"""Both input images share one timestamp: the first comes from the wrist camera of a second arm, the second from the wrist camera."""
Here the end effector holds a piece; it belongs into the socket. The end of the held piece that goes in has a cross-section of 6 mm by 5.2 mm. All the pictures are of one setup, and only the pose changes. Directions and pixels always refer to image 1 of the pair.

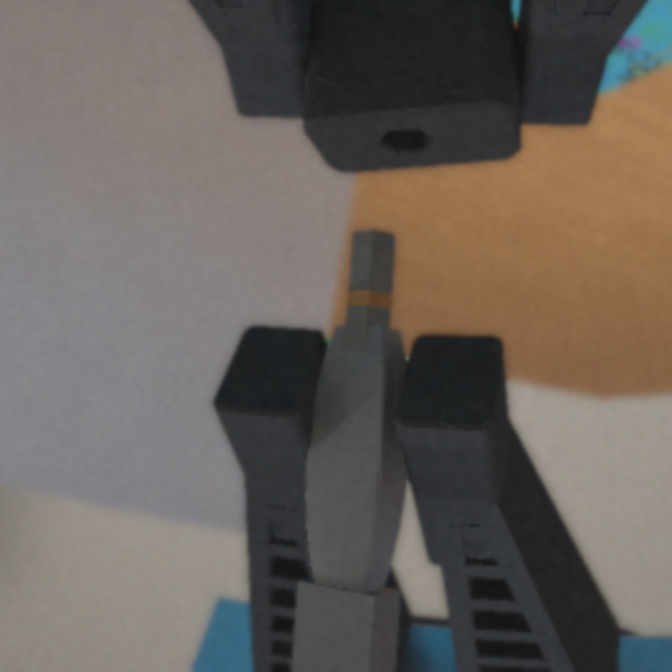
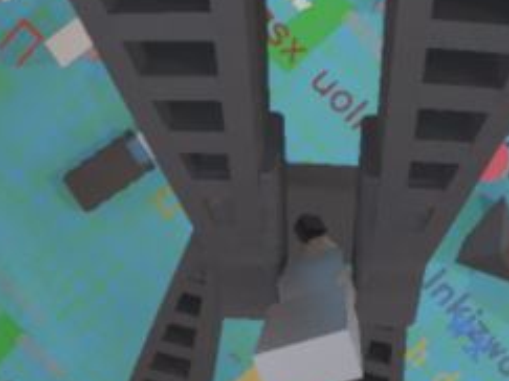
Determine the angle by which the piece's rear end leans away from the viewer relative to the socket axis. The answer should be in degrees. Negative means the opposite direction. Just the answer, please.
7.5

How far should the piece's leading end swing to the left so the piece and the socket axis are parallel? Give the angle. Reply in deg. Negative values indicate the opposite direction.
2.8

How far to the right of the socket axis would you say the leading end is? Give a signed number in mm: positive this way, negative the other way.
-3.8

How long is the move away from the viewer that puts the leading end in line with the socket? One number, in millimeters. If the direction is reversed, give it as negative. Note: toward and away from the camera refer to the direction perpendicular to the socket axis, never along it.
-0.6
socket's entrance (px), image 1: (407, 141)
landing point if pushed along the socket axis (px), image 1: (377, 143)
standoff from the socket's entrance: 12.2 mm

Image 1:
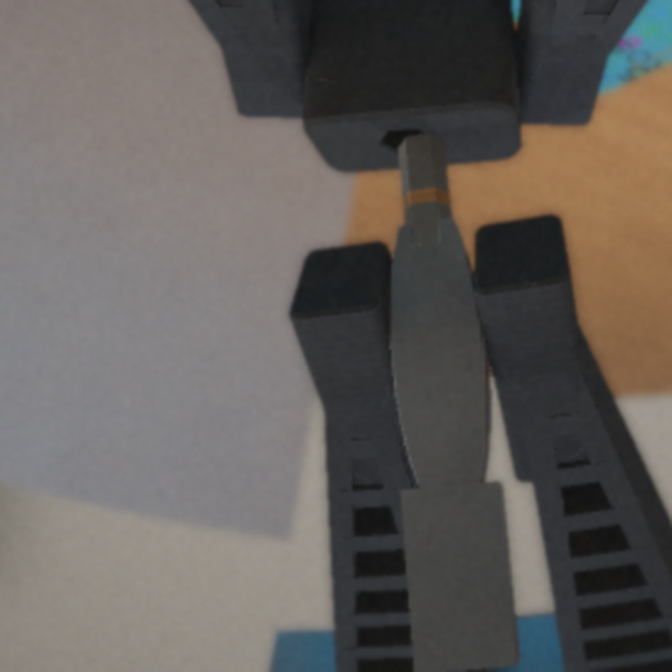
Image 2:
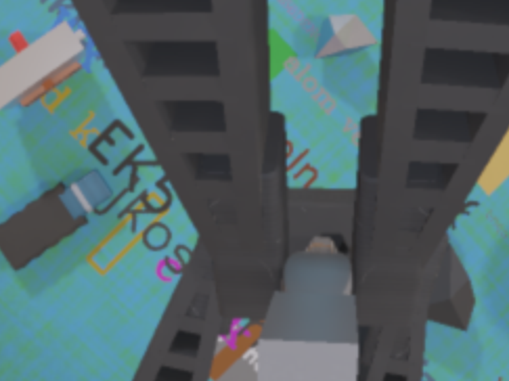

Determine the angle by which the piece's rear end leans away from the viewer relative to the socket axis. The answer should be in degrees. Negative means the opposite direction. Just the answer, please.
-0.9

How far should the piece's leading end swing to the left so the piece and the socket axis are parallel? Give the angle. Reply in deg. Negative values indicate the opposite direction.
-4.9

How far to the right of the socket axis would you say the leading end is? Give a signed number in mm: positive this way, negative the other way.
1.8

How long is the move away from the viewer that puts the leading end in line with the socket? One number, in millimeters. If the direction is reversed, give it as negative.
0.3
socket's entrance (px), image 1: (407, 141)
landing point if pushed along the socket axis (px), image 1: (421, 140)
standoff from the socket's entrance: 0.4 mm

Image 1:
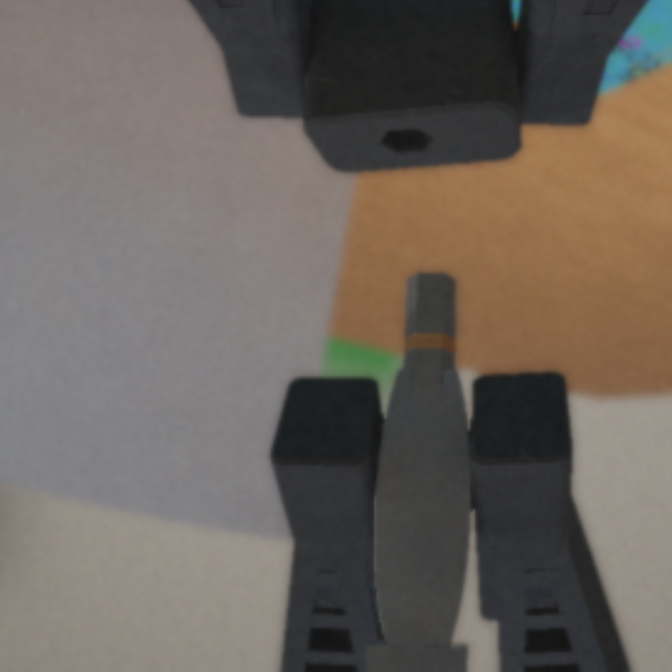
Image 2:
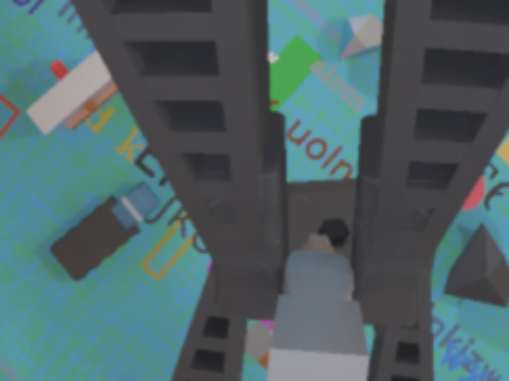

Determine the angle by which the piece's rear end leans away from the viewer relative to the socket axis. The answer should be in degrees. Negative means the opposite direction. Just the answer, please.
-1.0

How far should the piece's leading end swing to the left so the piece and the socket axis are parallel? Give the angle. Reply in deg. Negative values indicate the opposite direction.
1.5

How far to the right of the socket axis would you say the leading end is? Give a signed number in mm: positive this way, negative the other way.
3.0
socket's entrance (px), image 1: (407, 141)
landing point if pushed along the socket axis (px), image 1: (431, 141)
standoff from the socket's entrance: 17.9 mm

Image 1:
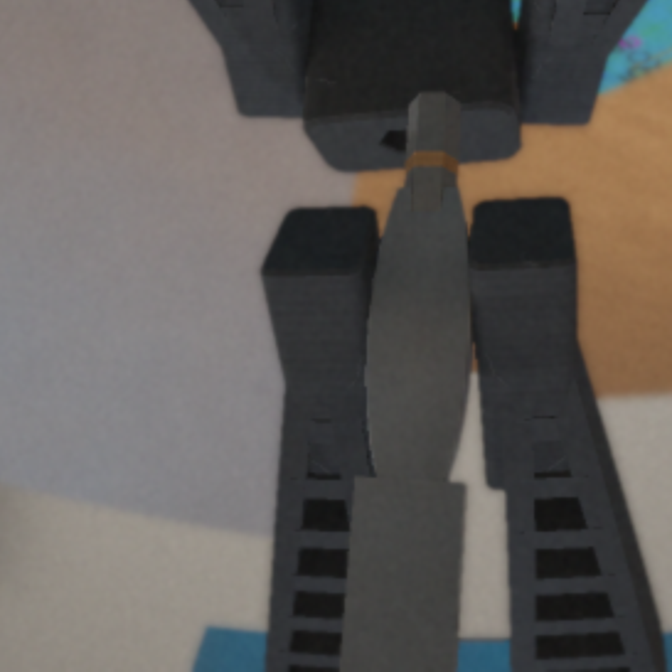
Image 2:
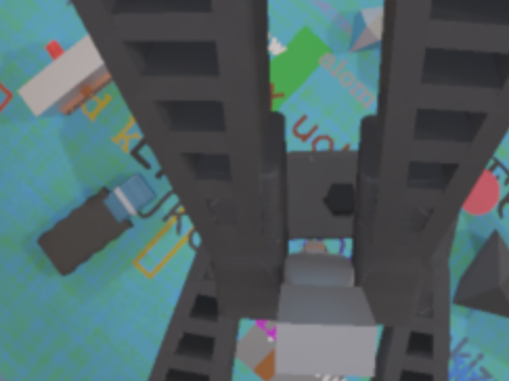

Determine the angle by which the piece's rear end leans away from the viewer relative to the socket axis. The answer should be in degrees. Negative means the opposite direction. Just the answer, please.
0.6

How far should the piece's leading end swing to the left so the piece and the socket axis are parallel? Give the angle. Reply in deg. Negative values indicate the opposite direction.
3.1

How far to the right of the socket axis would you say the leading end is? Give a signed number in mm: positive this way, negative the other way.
3.4

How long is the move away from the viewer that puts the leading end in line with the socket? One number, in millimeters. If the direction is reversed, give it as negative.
10.6
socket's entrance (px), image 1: (407, 141)
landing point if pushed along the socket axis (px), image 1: (435, 100)
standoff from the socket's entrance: 0.3 mm
